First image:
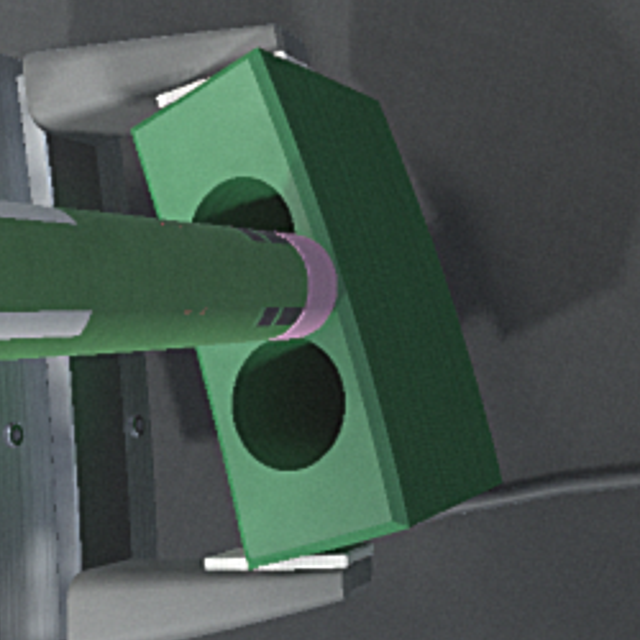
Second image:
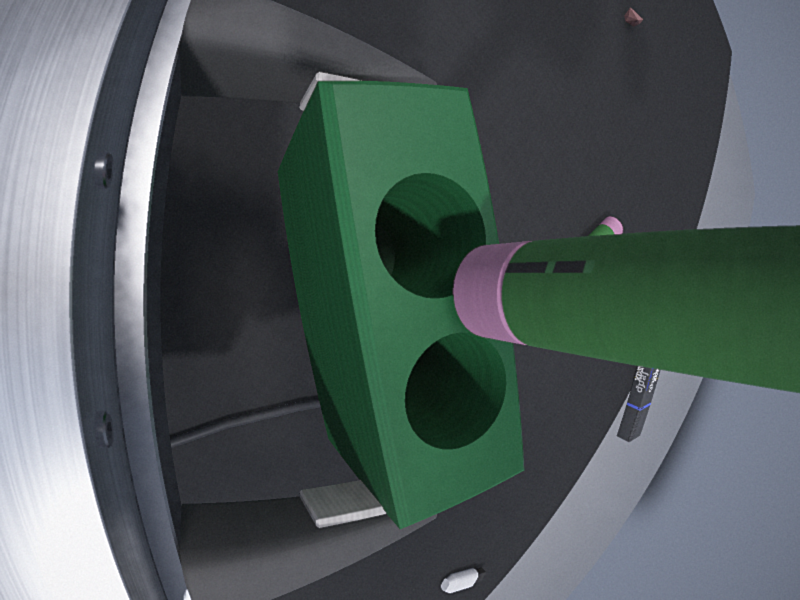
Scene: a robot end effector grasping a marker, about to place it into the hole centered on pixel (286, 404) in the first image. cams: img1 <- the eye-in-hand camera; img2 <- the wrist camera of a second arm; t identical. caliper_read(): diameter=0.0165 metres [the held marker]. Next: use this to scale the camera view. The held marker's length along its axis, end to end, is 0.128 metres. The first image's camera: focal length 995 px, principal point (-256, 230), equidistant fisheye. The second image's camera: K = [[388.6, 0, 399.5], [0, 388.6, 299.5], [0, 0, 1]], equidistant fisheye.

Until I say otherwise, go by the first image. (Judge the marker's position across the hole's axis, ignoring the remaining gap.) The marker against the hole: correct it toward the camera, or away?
away
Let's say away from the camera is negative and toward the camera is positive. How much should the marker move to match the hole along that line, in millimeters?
-2 mm
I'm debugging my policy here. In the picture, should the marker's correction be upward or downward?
Downward
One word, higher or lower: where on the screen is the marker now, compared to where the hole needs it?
higher
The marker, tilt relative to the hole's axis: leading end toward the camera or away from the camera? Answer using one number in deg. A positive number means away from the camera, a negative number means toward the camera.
3.6
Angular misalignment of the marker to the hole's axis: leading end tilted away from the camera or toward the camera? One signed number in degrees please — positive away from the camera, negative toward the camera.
3.6
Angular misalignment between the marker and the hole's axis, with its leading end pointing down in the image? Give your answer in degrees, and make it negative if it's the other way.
-1.7
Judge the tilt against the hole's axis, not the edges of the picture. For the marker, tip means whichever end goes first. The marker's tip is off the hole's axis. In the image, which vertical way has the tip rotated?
Up
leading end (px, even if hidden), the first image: (293, 286)
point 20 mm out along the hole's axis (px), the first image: (224, 411)
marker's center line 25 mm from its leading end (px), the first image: (223, 285)
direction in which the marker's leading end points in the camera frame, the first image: [0.83, 0.05, 0.56]
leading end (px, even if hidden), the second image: (487, 291)
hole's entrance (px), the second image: (459, 392)
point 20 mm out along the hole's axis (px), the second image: (536, 421)
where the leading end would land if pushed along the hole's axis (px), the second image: (482, 291)
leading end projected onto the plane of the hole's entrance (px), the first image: (298, 286)
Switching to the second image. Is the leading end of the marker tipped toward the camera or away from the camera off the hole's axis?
toward
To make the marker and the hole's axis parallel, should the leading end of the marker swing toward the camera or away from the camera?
away
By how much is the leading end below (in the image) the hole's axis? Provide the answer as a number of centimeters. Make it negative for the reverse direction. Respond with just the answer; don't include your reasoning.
-1.9
